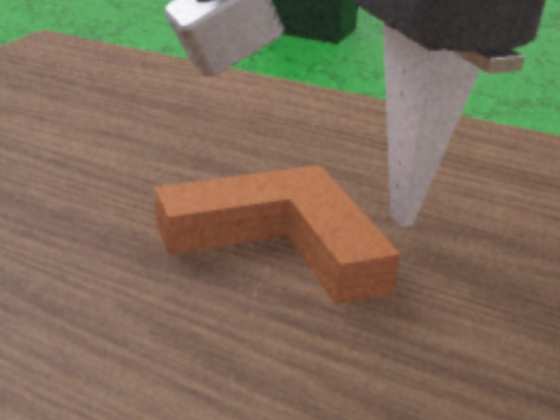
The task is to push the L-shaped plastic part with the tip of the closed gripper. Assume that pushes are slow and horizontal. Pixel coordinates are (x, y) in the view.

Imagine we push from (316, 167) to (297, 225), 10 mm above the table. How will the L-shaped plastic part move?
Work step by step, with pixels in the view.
In the view, it goes mostly down.
The center of mass is at (281, 221).
The push's line passes right of the center of mass.
Pushing down, right of the center of mass, turns it clockwise.
Answer: It slides, and turns clockwise by about 25° (seen from above).
